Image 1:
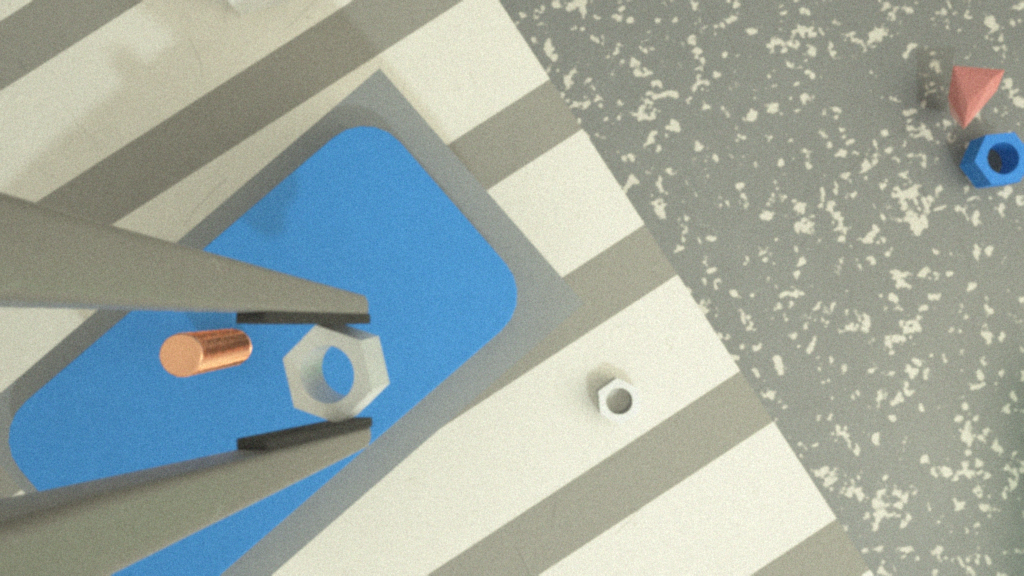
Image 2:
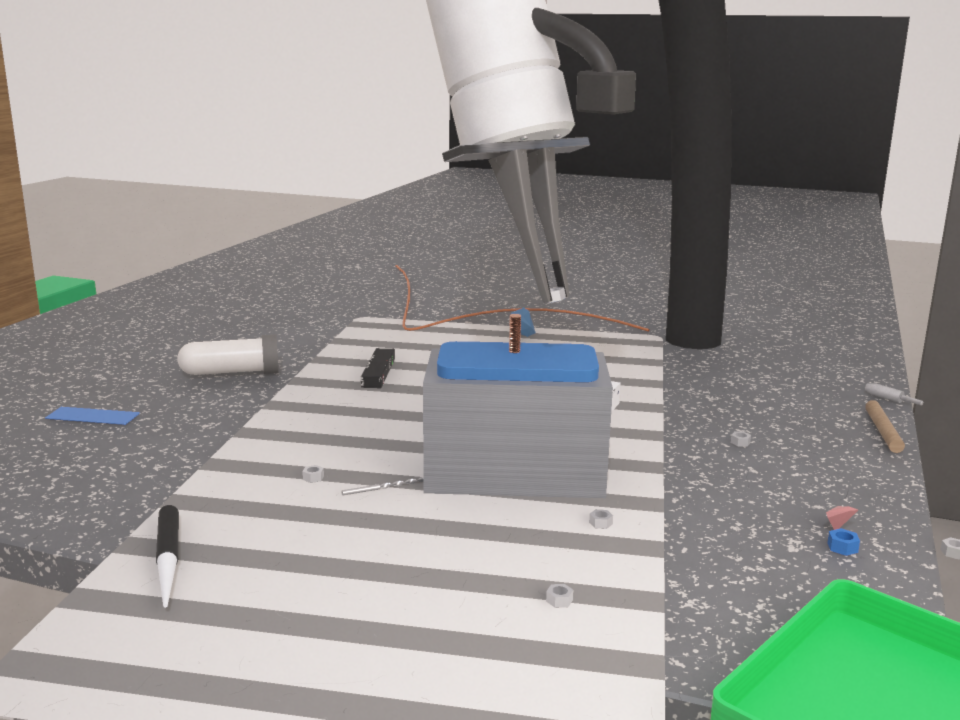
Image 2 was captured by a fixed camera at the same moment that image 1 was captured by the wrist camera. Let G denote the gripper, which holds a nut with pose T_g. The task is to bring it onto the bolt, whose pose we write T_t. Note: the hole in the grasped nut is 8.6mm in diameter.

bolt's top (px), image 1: (180, 355)
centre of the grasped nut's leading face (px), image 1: (347, 367)
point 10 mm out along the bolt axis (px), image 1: (153, 359)
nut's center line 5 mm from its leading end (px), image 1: (332, 372)
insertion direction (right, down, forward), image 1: [0.00, 0.02, 1.00]
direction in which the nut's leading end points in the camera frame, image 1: [0.22, -0.04, 0.97]
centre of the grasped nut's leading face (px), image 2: (554, 300)
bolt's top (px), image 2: (515, 315)
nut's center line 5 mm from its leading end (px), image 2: (553, 292)
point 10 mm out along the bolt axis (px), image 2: (515, 300)
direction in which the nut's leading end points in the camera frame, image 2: [0.20, 0.96, 0.21]
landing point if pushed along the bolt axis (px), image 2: (553, 325)
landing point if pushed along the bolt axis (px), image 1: (368, 359)
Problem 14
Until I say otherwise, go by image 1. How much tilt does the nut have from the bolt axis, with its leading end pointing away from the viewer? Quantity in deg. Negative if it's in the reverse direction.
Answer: -13.7
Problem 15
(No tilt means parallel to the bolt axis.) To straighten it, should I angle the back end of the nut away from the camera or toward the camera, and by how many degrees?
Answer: Toward the camera, 13.7 degrees
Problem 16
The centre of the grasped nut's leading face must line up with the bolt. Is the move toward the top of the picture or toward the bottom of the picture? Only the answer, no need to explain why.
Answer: up
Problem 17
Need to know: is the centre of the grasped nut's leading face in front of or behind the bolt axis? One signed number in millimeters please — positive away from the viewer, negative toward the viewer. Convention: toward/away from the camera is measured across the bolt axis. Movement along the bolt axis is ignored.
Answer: -32.4
